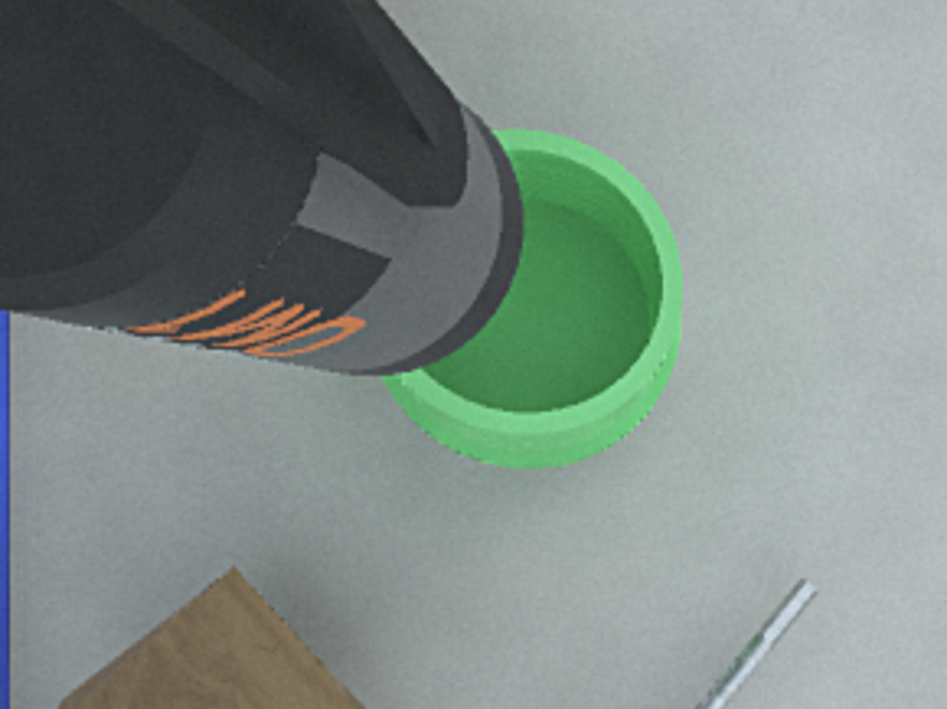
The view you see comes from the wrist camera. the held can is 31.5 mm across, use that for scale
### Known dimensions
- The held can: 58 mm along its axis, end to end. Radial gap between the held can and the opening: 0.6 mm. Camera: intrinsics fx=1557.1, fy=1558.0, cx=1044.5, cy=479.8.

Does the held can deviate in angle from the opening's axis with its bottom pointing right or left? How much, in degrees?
18° right

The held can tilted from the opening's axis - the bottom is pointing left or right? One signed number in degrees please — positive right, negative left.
+18

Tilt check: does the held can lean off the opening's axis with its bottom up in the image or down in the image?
up

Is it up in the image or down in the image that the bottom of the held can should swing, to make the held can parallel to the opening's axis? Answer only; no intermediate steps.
down
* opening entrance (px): (526, 280)
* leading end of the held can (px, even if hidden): (380, 228)
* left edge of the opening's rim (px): (382, 272)
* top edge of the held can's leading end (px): (381, 97)
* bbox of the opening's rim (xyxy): [382, 149, 662, 412]
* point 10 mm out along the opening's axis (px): (525, 264)
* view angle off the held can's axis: 25°
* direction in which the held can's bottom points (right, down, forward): [0.00, 0.02, 1.00]
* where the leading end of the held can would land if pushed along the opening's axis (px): (401, 273)
